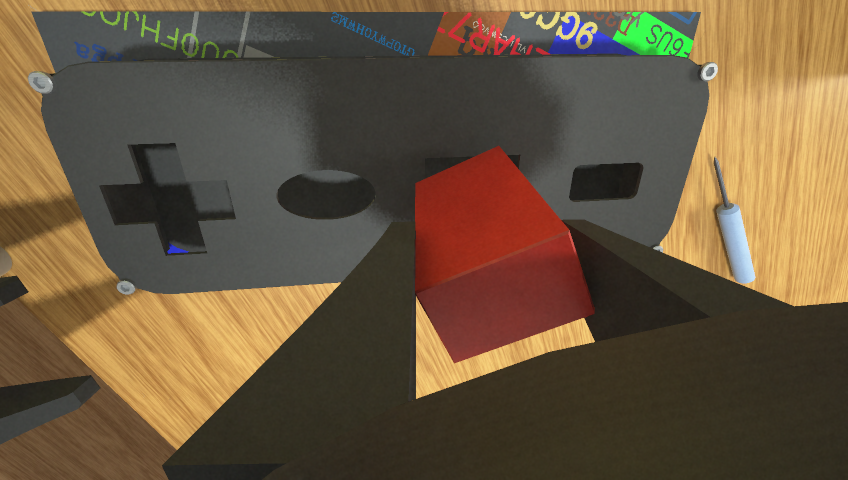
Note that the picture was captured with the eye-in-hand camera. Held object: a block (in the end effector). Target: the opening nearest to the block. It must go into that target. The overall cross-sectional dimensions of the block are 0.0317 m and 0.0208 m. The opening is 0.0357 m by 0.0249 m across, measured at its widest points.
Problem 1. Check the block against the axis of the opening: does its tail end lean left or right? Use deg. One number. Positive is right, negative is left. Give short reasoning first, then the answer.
Tip at (467, 190)
50 mm back along its center line: (490, 256)
If it were straight, that would be at (511, 256)
The difference has a component of 20.6 px left
At about 3.94 px/mm, that's 20.6 / 3.94 = 5.2 mm
Its tail end leans asin(5.2 / 50) = 6° that way, so its tip points right
Answer: -6
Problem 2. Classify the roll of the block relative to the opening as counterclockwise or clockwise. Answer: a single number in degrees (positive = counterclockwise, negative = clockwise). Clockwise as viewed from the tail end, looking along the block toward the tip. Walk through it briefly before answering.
Across its tip, its midline runs from (428, 206) to (507, 172)
Matched to the opening, that would run from (424, 190) to (509, 189)
So it's rolled about 24° counterclockwise
Answer: 24
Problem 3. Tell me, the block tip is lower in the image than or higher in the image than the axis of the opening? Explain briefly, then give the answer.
Tip at (467, 190), opening at (471, 188)
Gap along the axis ≈ 6.6 mm
Pushed straight in, it lands at (463, 184)
Its miss has a component of 4.8 px toward the top of the picture
Scale that way ≈ 2.53 px/mm
Offset = 4.8 / 2.53 = 1.9 mm
Answer: Higher
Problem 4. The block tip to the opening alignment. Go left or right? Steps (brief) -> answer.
Tip at (467, 190), opening at (471, 188)
Gap along the axis ≈ 6.6 mm
Pushed straight in, it lands at (463, 184)
Its miss has a component of 8.4 px left
Scale that way ≈ 2.59 px/mm
Offset = 8.4 / 2.59 = 3.2 mm
Answer: Right
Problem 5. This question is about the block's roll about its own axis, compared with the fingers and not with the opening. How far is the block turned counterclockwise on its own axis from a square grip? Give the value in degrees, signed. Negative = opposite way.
24
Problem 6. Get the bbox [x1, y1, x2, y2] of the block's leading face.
[417, 147, 516, 229]
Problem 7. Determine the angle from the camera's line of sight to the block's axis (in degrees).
20°
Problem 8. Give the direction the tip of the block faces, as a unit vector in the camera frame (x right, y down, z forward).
[-0.01, -0.44, 0.90]
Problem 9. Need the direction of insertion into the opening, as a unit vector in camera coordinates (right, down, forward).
[-0.12, -0.44, 0.89]
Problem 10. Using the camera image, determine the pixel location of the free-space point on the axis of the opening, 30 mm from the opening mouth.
(493, 220)
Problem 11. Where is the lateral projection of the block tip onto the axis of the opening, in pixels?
(475, 194)
